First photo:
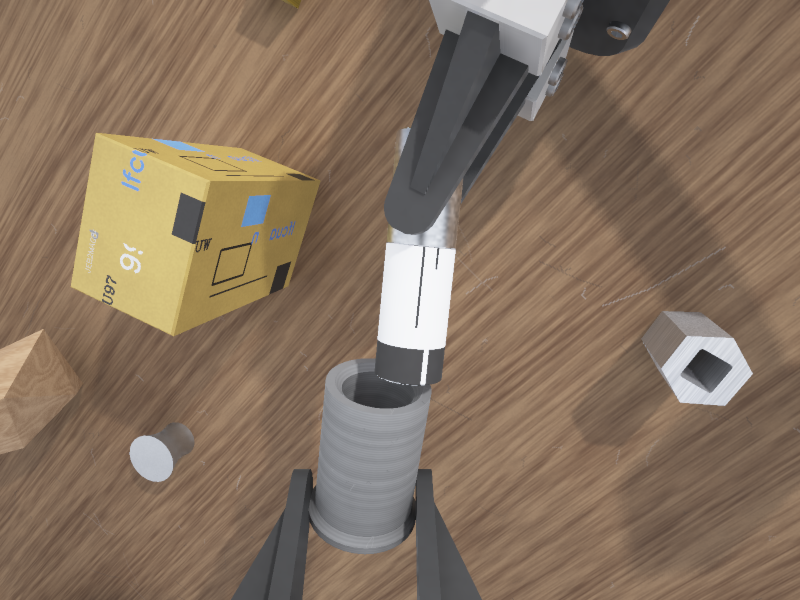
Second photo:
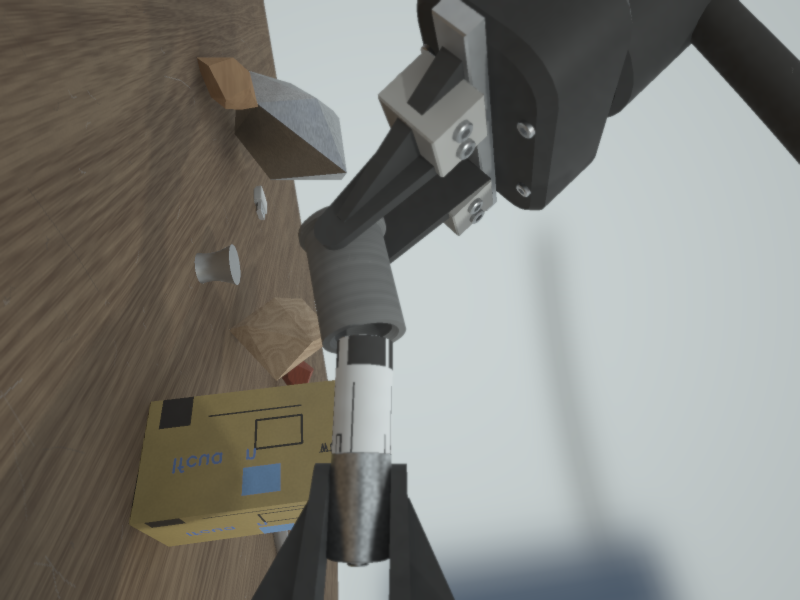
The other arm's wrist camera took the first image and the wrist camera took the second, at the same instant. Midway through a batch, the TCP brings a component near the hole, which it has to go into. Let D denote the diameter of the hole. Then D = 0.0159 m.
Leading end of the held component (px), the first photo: (407, 376)
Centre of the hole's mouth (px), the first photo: (379, 383)
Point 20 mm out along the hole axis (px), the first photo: (390, 297)
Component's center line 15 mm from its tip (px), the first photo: (414, 306)
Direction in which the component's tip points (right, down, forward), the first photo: [-0.10, 0.99, 0.12]
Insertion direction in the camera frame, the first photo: [-0.13, 0.93, 0.35]
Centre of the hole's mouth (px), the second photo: (364, 337)
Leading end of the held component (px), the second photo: (365, 341)
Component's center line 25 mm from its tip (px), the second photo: (361, 442)
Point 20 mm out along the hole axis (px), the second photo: (380, 410)
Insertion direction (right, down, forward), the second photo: [-0.22, -0.88, 0.41]
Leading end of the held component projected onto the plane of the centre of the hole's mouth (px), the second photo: (362, 329)
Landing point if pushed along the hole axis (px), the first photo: (405, 389)
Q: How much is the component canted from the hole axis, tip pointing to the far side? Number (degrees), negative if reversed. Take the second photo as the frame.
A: -5
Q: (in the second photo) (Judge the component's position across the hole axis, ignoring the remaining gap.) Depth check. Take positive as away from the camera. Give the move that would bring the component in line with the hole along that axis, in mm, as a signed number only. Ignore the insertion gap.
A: +6.0
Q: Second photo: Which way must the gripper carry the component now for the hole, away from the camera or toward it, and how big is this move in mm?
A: Away from the camera, 6.0 mm.
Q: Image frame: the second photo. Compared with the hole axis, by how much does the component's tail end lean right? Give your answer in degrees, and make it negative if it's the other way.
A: -13
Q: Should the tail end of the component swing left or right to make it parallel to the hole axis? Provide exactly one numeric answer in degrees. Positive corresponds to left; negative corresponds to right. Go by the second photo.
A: -13
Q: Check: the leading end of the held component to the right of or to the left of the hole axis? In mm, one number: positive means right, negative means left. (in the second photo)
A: -0.1
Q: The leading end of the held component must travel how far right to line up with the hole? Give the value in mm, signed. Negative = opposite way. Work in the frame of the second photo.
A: 0.1
